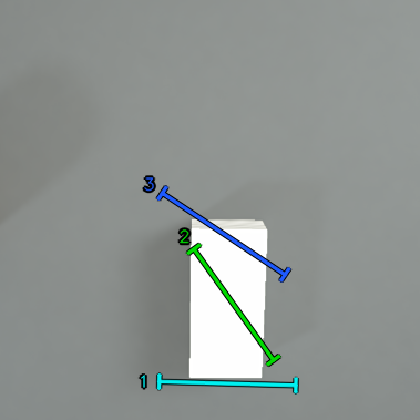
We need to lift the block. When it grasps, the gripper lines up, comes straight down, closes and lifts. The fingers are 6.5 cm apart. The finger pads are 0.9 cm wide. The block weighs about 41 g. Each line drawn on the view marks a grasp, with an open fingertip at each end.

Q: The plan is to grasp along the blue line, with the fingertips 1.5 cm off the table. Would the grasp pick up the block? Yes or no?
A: No
